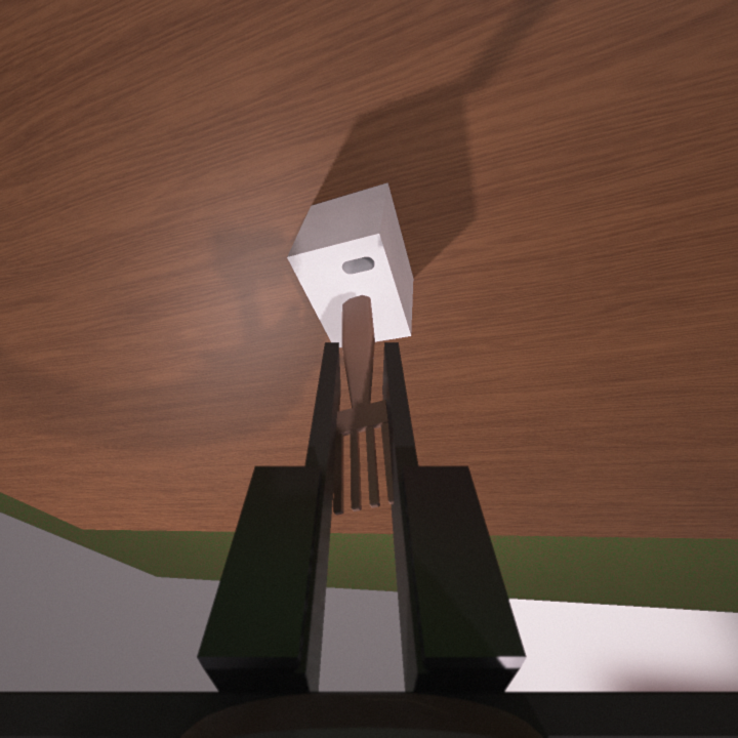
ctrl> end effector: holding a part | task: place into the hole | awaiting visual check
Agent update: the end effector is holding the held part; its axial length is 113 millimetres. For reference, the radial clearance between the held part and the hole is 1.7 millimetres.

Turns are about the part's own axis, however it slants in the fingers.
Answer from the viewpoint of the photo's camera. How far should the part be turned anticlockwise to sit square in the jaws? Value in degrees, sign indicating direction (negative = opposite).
-18
